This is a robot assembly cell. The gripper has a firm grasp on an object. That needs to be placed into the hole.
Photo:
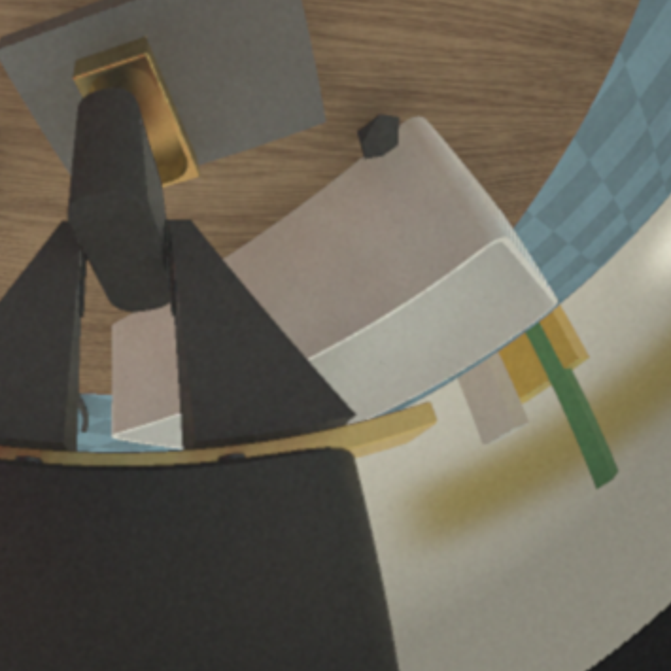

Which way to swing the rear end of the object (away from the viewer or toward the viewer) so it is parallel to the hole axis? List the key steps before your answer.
Leading end at [122, 151]
30 mm back along its center line: [124, 216]
If it were straight, that would be at [122, 220]
The difference has a component of 3.6 px toward the viewer
At about 2.22 px/mm, that's 3.6 / 2.22 = 1.6 mm
Its rear end leans asin(1.6 / 30) = 3° that way, so its leading end points away from the viewer
Answer: Away
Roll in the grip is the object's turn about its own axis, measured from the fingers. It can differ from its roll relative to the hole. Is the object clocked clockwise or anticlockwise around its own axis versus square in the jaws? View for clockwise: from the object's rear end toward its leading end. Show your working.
Across its leading end, its midline runs from [96, 157] to [148, 146]
Square in the fingers, that would run from [95, 152] to [149, 151]
So it's rolled about 14° anticlockwise
Answer: Anticlockwise
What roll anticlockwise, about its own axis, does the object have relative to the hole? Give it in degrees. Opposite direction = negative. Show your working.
Across its leading end, its midline runs from [96, 157] to [148, 146]
Matched to the hole, that would run from [97, 159] to [147, 143]
So it's rolled about 7° clockwise
Answer: -7
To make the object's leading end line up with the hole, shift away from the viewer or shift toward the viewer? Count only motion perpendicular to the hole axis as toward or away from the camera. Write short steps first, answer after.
Leading end at [122, 151], hole at [141, 132]
Gap along the axis ≈ 7.1 mm
Pushed straight in, it lands at [122, 137]
Its miss has a component of 4.8 px away from the viewer
Scale that way ≈ 2.22 px/mm
Offset = 4.8 / 2.22 = 2.2 mm
Answer: Toward
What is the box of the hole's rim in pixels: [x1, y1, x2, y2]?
[89, 67, 187, 185]
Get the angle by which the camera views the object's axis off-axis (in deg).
39 deg
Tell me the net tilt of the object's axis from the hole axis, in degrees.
3 deg
